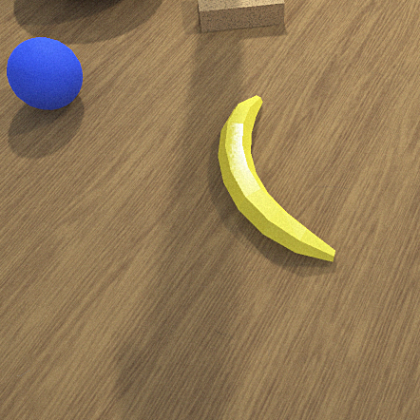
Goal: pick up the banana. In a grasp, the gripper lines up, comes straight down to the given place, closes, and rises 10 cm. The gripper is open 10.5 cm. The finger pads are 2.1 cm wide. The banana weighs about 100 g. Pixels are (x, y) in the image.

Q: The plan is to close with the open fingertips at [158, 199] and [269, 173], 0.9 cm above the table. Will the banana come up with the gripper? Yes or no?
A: Yes
